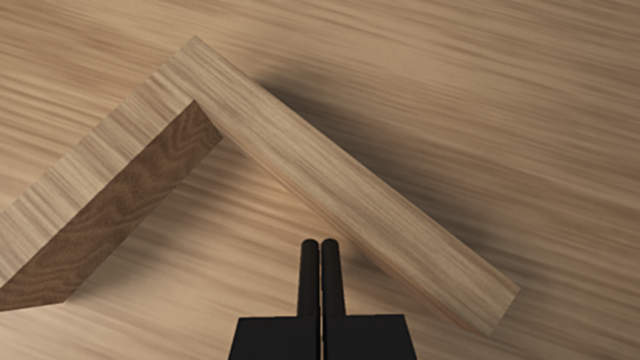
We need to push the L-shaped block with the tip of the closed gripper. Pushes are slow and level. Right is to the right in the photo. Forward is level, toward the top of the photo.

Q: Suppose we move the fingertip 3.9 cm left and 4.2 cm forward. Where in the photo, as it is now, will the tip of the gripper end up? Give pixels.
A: [196, 120]

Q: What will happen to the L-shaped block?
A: It slides along with almost no turn.
